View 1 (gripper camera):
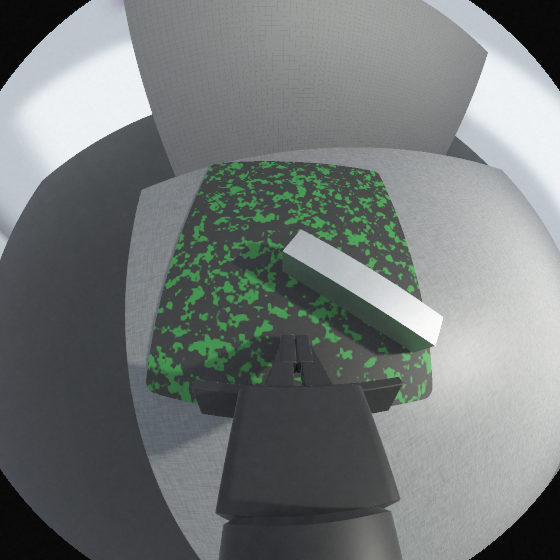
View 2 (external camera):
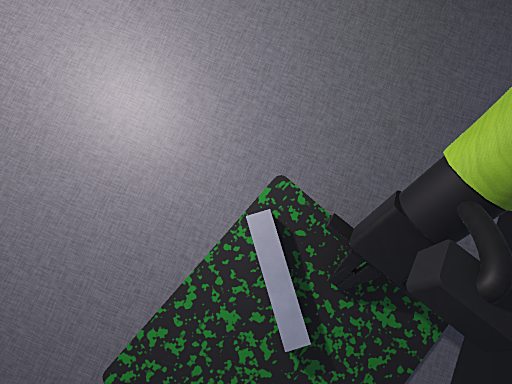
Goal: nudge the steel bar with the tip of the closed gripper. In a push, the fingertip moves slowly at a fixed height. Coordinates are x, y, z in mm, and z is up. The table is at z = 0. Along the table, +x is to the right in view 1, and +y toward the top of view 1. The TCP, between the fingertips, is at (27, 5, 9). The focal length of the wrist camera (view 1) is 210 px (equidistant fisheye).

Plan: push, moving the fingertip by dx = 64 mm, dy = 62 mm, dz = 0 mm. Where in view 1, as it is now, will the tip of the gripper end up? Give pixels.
(366, 264)

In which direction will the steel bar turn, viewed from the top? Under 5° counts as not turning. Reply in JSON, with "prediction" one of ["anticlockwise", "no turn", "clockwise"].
{"prediction": "clockwise"}
